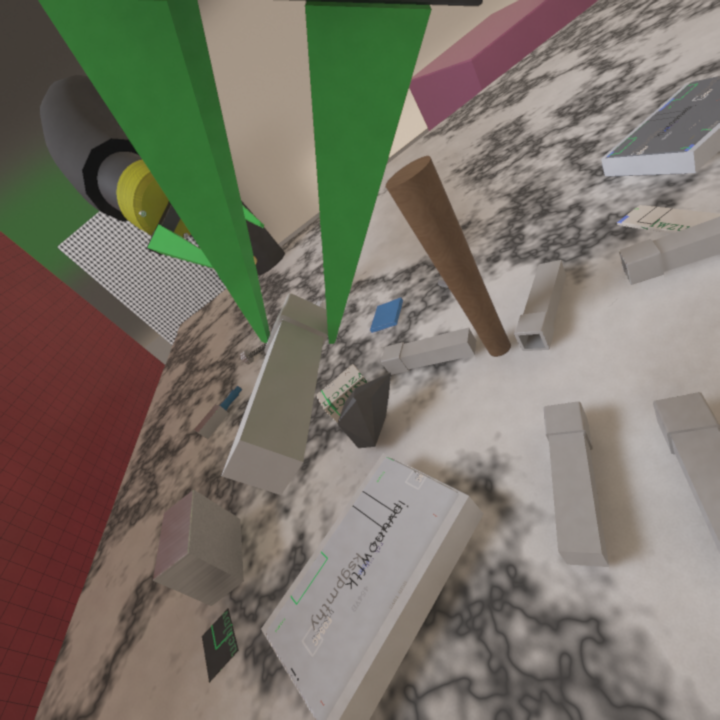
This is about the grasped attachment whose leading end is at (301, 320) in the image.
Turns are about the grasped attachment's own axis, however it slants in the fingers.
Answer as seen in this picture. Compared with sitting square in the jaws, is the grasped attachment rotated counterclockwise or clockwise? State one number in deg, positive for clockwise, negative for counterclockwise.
26
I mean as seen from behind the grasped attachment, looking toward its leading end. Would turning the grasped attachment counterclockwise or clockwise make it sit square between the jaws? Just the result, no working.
Counterclockwise
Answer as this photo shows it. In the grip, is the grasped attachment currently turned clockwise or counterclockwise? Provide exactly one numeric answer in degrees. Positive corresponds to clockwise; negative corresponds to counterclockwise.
26
